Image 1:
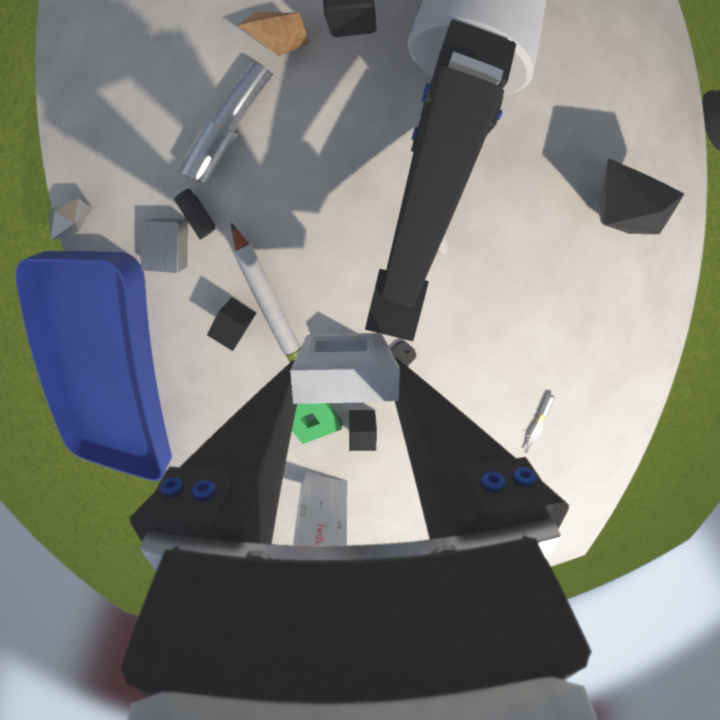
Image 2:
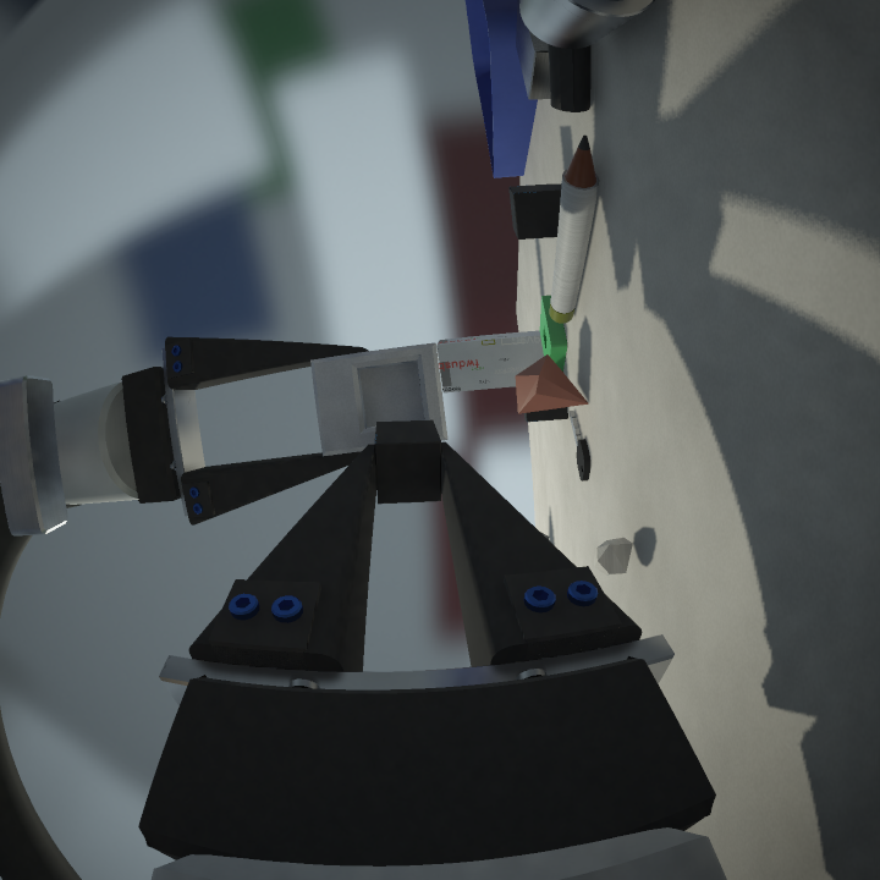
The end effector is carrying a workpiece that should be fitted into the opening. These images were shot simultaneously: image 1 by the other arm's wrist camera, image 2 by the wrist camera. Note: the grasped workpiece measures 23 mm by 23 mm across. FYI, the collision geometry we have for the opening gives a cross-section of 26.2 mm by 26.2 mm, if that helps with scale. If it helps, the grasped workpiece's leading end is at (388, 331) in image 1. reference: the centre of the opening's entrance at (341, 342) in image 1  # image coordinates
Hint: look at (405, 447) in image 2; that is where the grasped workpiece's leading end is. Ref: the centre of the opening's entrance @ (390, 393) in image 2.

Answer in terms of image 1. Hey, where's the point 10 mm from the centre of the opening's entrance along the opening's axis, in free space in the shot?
(340, 322)

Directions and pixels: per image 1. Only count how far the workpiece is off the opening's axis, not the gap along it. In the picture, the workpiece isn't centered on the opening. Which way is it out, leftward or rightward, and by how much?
Rightward, 23 mm

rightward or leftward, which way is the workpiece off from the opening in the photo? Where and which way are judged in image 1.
rightward

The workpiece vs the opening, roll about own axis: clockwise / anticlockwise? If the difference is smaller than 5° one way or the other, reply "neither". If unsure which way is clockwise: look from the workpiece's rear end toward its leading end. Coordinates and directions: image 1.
clockwise

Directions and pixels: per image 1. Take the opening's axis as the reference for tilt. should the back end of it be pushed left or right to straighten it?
left

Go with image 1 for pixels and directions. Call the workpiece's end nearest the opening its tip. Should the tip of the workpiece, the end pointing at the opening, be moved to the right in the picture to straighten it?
Yes

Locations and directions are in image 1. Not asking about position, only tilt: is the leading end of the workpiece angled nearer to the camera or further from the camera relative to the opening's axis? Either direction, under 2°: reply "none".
nearer

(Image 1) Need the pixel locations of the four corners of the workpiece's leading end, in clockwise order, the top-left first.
(366, 323), (408, 333), (412, 341), (365, 330)

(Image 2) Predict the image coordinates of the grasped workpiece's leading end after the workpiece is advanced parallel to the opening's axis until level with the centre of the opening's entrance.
(405, 446)

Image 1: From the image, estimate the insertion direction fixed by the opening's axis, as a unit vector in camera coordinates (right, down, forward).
[0.01, 0.95, 0.30]

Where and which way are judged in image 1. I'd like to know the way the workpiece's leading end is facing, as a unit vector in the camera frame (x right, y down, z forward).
[-0.23, 0.94, 0.25]

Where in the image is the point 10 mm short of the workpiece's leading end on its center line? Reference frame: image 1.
(393, 312)

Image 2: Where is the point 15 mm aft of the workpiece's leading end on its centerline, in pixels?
(407, 460)

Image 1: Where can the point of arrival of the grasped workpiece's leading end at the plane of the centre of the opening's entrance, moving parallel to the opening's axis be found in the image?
(388, 340)

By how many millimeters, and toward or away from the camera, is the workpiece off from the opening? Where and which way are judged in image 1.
5 mm away from the camera.

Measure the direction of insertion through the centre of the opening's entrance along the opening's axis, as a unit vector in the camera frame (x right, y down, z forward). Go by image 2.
[-0.06, -0.08, 1.00]

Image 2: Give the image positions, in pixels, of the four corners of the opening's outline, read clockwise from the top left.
(356, 367), (417, 359), (424, 420), (364, 428)

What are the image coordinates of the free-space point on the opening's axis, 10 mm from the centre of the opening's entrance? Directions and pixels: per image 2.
(388, 393)

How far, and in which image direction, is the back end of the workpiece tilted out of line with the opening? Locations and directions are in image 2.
3.6° to the right

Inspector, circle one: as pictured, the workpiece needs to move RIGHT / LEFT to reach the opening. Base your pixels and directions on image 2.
Left

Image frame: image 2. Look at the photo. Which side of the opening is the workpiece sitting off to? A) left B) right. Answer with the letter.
B
